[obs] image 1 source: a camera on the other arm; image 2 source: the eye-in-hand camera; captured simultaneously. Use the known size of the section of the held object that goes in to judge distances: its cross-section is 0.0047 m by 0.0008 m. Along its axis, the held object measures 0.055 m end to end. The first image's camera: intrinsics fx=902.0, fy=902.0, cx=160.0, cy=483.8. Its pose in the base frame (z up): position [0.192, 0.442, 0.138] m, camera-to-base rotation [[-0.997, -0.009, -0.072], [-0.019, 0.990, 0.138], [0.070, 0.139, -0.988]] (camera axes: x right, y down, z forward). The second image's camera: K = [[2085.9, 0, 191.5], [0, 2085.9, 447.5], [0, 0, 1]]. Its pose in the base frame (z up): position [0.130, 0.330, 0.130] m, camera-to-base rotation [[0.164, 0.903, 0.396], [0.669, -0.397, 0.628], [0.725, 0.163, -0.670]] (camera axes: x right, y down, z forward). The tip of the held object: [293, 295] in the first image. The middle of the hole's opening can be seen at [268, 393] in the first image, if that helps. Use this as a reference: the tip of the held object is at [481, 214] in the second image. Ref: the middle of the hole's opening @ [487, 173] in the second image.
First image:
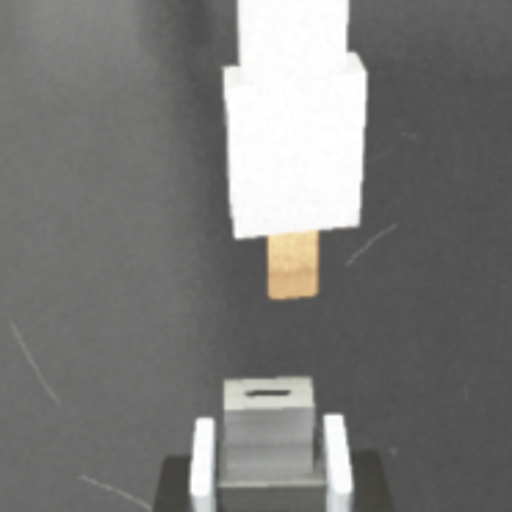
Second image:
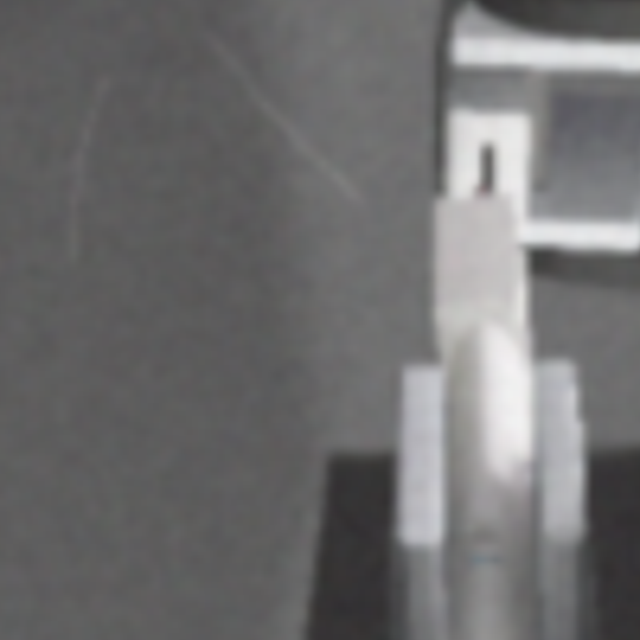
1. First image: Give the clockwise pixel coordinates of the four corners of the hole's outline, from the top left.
[245, 391], [291, 389], [291, 395], [245, 396]

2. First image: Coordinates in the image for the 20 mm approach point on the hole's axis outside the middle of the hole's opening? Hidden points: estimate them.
[263, 213]

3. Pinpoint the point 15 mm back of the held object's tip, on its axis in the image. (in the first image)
[292, 144]

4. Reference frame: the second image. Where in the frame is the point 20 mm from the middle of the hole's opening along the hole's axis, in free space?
[475, 315]

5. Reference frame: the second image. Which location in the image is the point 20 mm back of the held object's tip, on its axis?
[486, 375]

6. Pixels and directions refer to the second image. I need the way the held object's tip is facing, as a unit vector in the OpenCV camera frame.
[0.10, -0.56, 0.83]

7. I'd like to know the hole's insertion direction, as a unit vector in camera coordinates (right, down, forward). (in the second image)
[0.15, -0.55, 0.82]

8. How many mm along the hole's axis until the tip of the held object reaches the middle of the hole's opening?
11 mm

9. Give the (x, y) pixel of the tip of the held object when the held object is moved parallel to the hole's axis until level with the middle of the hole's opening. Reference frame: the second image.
[488, 139]

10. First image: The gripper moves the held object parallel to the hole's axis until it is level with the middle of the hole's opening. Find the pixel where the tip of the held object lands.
[293, 392]

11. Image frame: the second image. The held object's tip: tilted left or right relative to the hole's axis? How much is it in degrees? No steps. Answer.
3° left

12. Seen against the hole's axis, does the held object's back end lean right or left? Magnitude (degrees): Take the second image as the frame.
3° right

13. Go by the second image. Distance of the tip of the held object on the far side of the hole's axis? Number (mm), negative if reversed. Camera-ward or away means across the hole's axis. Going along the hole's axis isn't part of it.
-3

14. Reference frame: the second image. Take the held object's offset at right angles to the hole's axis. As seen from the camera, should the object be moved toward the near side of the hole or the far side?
far
